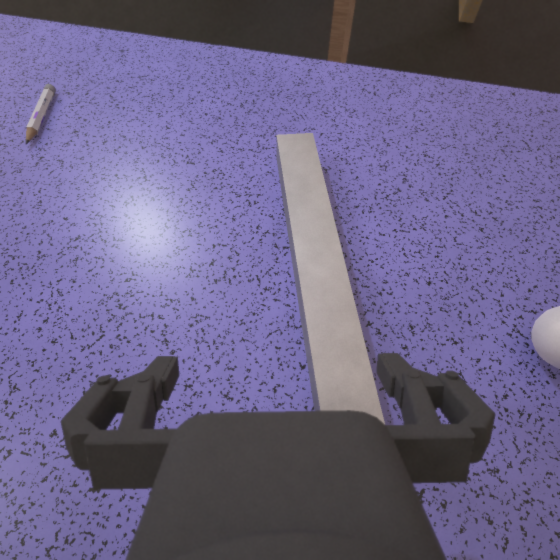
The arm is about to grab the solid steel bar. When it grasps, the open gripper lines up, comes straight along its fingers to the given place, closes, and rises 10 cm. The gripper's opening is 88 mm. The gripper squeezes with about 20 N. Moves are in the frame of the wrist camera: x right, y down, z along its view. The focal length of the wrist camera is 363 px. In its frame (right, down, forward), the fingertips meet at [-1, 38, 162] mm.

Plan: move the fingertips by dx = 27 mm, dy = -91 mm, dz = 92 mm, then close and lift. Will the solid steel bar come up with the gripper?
No
